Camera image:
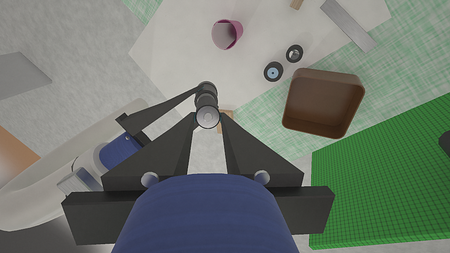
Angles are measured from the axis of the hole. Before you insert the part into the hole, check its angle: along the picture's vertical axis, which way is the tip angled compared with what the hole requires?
Down
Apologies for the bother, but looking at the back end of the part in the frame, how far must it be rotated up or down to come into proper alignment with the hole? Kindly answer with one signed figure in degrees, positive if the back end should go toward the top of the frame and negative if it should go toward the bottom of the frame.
-4°
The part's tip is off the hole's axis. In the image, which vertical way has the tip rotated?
Down
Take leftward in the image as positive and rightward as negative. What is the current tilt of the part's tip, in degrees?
2°
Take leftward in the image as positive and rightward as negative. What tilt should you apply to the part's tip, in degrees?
-2°
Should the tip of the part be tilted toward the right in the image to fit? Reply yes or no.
yes
